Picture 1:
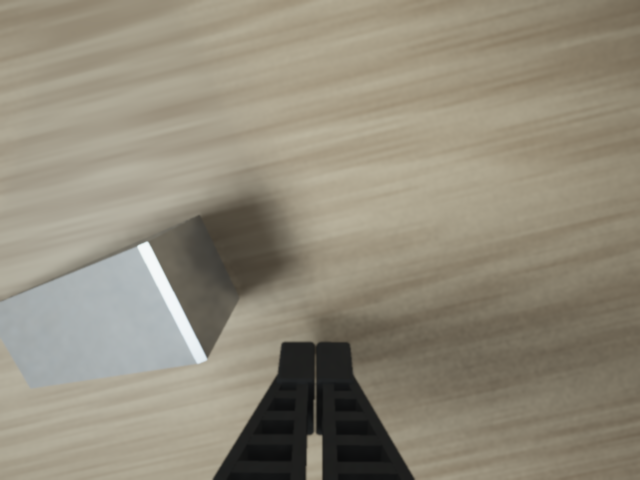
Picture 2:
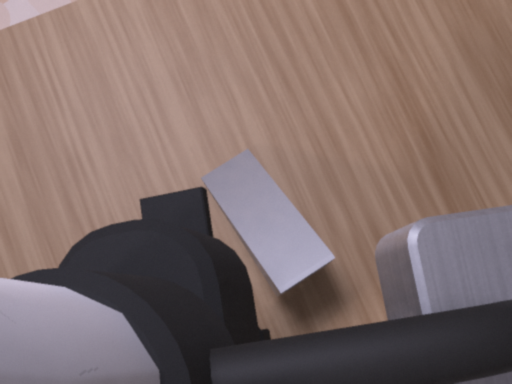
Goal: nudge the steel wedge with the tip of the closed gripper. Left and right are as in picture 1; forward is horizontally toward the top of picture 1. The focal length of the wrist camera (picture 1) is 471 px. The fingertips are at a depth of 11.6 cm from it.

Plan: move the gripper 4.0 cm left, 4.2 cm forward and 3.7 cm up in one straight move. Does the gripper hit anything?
Yes.
